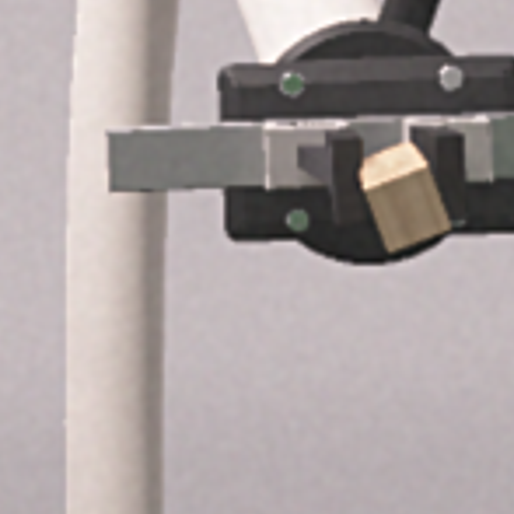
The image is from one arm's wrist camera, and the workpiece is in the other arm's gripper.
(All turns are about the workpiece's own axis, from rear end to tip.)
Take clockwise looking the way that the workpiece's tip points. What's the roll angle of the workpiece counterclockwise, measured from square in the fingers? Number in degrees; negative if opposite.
-19
